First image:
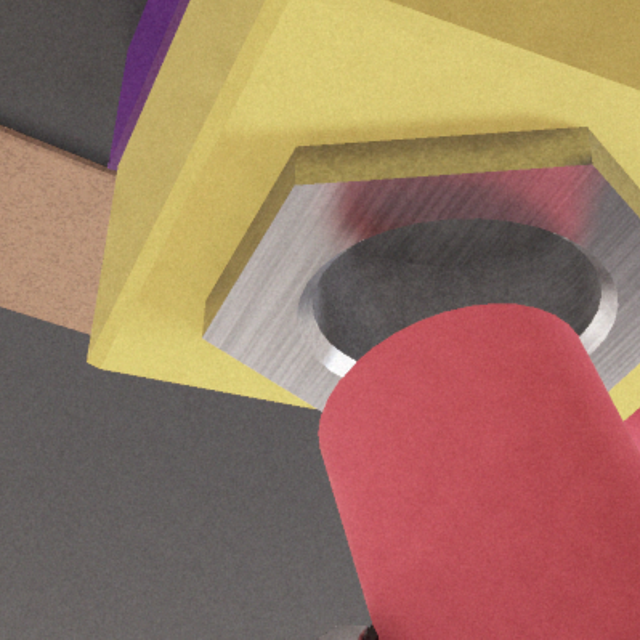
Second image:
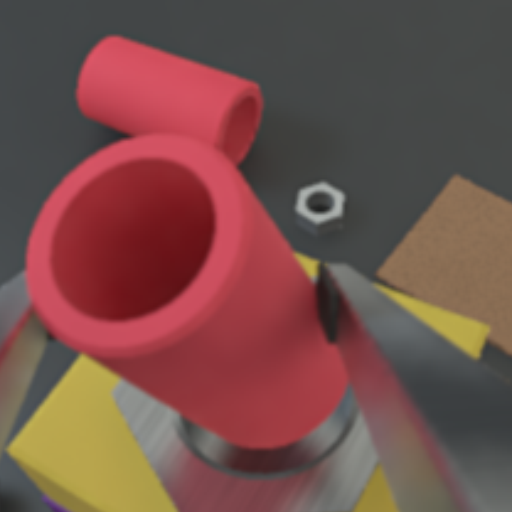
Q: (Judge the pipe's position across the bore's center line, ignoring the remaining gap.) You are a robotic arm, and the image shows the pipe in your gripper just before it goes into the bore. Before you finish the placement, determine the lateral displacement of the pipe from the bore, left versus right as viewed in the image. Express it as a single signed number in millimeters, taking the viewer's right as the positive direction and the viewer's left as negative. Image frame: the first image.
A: -1.0 mm
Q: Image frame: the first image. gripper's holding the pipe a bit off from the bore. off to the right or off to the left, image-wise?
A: to the left
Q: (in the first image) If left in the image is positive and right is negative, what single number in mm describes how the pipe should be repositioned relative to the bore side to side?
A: -1.0 mm
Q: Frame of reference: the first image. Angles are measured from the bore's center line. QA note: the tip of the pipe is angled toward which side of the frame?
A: Left
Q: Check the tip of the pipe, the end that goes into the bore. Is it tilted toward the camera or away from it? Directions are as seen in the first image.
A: Away from it
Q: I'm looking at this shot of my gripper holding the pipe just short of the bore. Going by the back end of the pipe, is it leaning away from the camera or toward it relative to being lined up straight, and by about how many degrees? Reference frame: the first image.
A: Toward the camera, 9°
